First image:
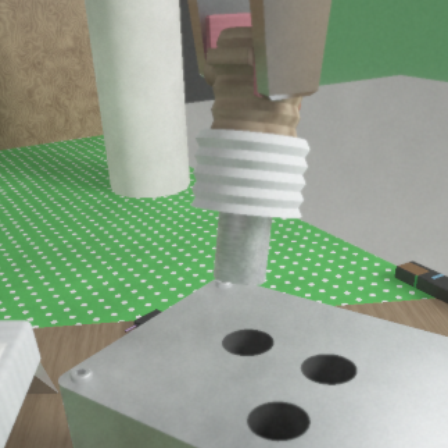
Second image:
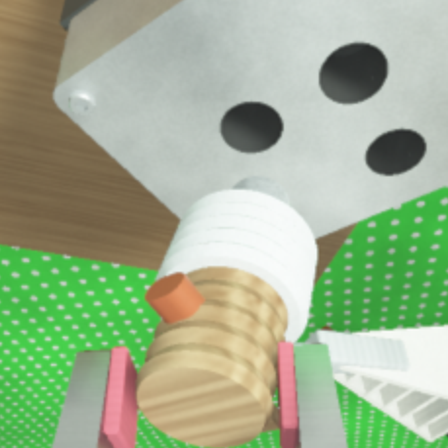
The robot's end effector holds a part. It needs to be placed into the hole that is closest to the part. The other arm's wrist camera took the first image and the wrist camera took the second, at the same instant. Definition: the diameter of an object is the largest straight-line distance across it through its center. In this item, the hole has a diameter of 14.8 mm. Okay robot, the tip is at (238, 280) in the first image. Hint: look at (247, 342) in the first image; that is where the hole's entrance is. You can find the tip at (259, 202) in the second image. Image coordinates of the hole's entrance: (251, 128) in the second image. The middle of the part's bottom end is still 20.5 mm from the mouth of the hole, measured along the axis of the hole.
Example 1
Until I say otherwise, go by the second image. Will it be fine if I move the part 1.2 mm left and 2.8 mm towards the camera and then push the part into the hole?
No. Swing the part's tail end 10.5 degrees right and 13.3 degrees away from the camera, pivoting on its tip. Then make that move, and push it straight in.
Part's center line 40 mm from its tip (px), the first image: (255, 116)
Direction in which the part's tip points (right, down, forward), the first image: [-0.10, 0.95, 0.30]
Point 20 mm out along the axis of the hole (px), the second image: (253, 191)
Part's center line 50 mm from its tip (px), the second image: (210, 375)
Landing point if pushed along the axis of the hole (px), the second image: (257, 138)
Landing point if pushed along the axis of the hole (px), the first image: (240, 346)
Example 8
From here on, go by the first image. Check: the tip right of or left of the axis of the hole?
Left
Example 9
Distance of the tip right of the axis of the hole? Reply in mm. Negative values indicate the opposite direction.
-2.0
